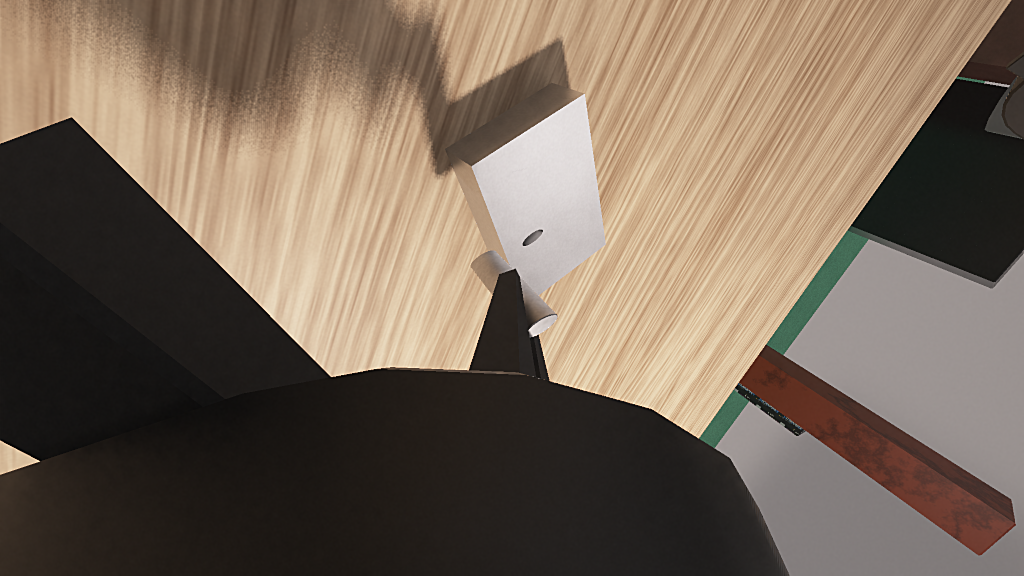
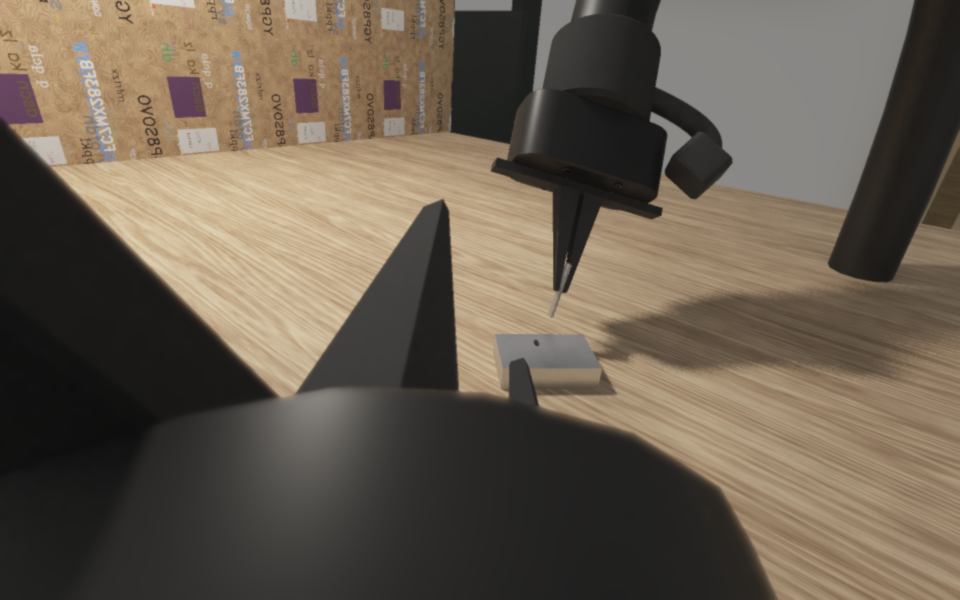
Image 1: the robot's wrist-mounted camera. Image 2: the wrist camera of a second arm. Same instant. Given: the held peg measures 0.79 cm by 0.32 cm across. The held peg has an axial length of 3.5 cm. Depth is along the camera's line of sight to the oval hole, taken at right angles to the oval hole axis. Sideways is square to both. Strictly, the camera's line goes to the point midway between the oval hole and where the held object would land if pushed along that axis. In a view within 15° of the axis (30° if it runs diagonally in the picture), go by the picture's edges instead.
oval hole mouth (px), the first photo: (532, 237)
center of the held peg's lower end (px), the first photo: (483, 259)
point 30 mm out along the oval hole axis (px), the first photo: (601, 288)
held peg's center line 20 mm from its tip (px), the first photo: (511, 292)
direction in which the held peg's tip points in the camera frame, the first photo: [-0.38, -0.43, 0.82]
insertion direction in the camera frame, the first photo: [-0.57, -0.51, 0.64]
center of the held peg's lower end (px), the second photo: (550, 316)
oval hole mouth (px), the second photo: (536, 342)
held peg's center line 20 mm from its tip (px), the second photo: (560, 287)
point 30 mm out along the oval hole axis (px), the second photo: (542, 298)
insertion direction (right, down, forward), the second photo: [-0.06, 0.89, 0.45]
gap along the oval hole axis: 8 mm
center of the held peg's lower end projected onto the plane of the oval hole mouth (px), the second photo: (548, 326)
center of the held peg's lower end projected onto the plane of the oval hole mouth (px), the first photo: (468, 245)
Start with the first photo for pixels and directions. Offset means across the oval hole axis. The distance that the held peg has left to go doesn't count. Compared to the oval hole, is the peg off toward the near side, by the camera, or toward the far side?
Toward the near side, 19 mm.
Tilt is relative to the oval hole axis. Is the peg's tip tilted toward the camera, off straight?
No.
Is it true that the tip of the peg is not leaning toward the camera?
Yes
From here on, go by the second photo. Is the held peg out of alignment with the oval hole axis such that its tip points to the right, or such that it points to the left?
left
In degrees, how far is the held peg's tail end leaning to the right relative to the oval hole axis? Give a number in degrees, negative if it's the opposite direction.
11
